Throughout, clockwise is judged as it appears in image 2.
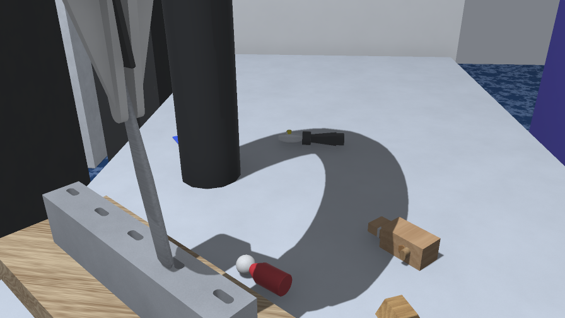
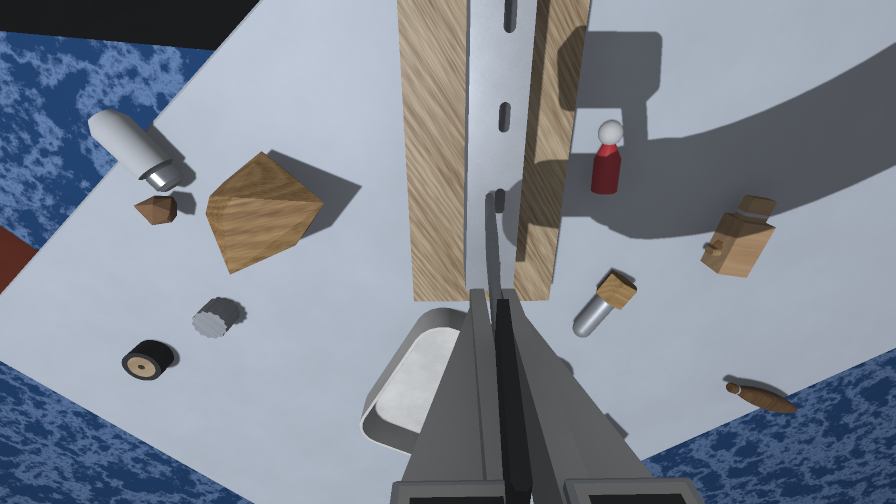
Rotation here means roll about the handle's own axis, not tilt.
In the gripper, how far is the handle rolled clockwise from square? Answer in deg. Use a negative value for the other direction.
0
